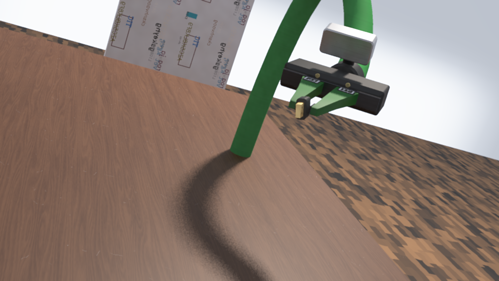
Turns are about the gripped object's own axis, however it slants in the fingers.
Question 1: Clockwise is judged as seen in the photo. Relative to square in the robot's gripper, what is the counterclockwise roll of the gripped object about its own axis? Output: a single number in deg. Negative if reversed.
13

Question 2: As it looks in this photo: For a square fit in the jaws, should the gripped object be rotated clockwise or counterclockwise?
clockwise

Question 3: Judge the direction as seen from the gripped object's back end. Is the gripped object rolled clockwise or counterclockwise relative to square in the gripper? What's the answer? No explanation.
clockwise
